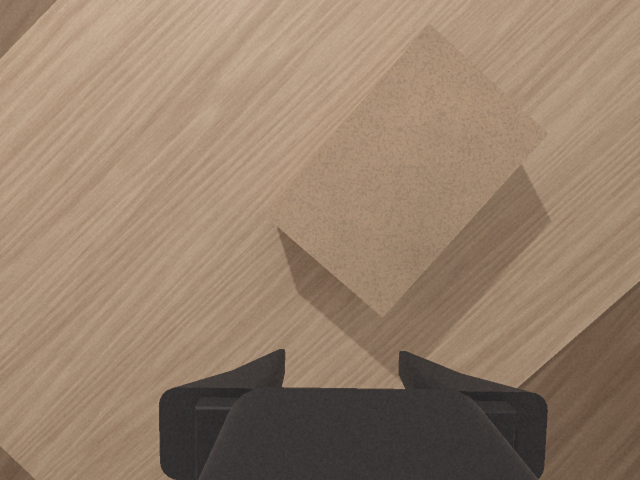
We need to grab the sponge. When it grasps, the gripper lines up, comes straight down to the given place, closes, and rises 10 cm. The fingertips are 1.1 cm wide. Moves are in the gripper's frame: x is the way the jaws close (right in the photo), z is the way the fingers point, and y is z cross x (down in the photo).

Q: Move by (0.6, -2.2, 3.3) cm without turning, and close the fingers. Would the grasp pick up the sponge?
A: No.

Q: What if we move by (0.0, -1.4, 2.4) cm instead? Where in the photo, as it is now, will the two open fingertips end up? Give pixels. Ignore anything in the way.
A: (290, 312) and (389, 313)
